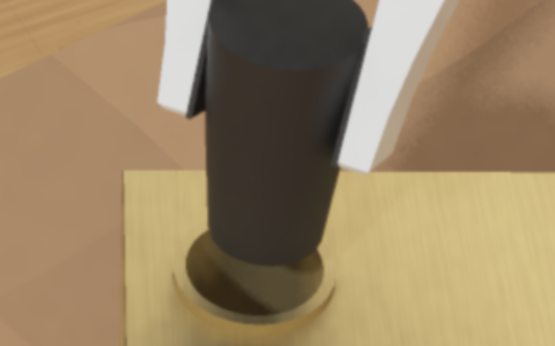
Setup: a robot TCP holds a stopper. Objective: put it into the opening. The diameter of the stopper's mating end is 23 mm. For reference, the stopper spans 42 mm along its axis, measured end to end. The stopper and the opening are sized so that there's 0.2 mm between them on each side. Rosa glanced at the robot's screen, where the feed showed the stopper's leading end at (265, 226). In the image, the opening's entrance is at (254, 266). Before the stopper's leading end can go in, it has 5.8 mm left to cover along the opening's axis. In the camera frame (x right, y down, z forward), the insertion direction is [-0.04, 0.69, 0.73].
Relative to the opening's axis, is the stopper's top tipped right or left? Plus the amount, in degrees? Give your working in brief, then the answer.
Lower end at (265, 226)
30 mm back along its center line: (281, 82)
If it were straight, that would be at (278, 85)
The difference has a component of 2.6 px right
At about 6.43 px/mm, that's 2.6 / 6.43 = 0.4 mm
Its top leans asin(0.4 / 30) = 1° that way, so its lower end points left
So: right, 1°
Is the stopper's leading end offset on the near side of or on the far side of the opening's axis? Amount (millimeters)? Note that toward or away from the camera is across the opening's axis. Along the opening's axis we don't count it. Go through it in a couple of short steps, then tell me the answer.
Lower end at (265, 226), opening at (254, 266)
Gap along the axis ≈ 5.8 mm
Pushed straight in, it lands at (263, 251)
Its miss has a component of 15.0 px to the far side
Scale that way ≈ 4.11 px/mm
Offset = 15.0 / 4.11 = 3.6 mm
So: far side, 3.6 mm
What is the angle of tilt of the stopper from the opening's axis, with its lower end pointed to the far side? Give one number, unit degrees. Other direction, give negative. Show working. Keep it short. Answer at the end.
Lower end at (265, 226)
30 mm back along its center line: (281, 82)
If it were straight, that would be at (278, 85)
The difference has a component of 3.5 px to the far side
At about 4.05 px/mm, that's 3.5 / 4.05 = 0.9 mm
Its top leans asin(0.9 / 30) = 2° that way, so its lower end points to the near side
So: -2
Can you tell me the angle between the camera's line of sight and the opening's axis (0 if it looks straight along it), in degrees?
46°
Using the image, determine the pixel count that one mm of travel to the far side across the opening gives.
4.1
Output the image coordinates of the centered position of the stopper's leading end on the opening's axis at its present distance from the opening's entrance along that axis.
(257, 240)
